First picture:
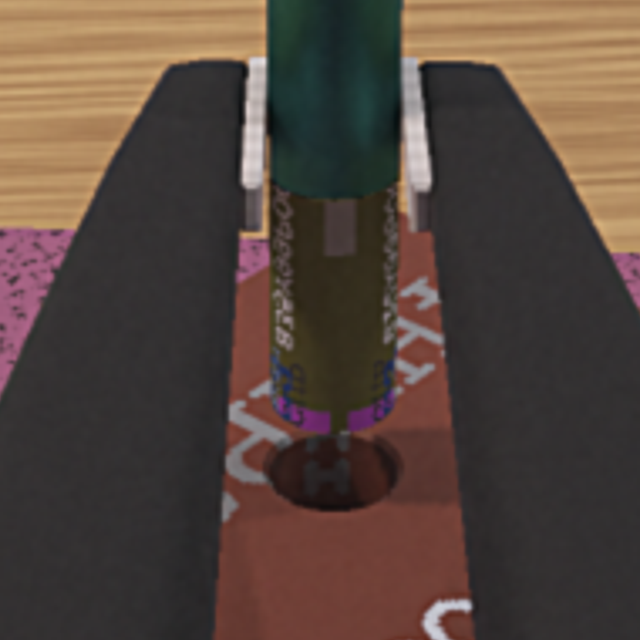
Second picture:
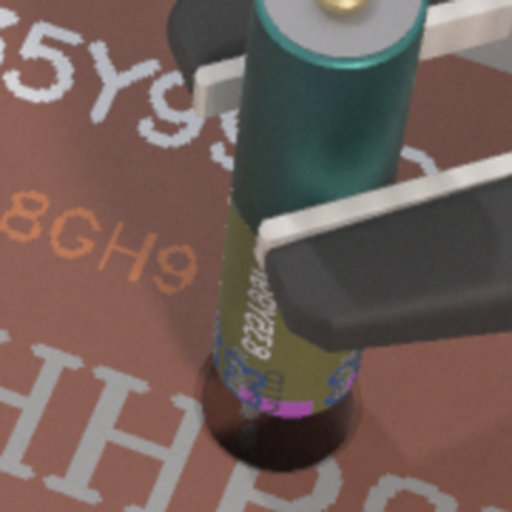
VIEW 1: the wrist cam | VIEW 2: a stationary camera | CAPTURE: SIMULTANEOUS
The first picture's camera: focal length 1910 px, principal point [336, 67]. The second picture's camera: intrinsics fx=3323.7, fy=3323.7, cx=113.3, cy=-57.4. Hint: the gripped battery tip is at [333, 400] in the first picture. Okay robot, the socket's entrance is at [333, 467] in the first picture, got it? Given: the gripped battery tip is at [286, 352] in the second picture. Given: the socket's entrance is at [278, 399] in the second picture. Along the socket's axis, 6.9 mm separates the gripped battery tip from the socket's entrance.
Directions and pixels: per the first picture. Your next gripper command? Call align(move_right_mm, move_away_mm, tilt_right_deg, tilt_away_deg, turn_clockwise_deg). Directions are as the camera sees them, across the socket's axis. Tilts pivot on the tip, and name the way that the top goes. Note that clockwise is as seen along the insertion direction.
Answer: align(0.1, 0.0, 0, 0, 0)
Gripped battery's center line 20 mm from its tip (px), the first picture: [333, 190]
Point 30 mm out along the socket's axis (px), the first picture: [336, 156]
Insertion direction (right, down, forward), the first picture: [-0.01, 0.91, 0.43]
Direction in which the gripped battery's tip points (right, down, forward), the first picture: [0.00, 0.91, 0.42]
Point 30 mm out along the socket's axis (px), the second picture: [314, 175]
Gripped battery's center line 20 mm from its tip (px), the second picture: [309, 203]
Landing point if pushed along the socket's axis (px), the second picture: [279, 400]
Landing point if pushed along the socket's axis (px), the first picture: [332, 467]
